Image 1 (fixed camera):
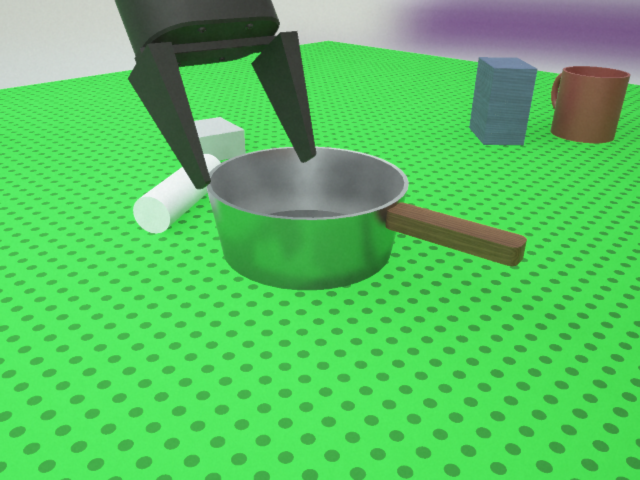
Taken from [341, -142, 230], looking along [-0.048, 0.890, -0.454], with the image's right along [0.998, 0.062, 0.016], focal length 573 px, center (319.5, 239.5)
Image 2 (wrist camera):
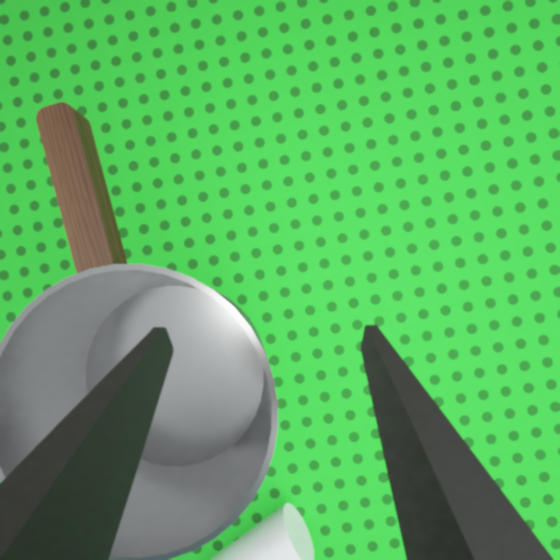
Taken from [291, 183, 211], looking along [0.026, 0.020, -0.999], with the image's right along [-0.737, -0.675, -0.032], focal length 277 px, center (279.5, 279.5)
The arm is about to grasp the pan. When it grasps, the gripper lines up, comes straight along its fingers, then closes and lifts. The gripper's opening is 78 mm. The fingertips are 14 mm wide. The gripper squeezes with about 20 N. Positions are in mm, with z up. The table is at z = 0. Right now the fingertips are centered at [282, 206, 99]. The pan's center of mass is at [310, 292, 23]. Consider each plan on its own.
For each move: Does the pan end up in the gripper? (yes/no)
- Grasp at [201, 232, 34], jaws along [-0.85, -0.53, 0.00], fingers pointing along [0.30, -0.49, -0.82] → no
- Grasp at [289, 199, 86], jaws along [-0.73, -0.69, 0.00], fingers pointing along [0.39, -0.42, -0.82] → no
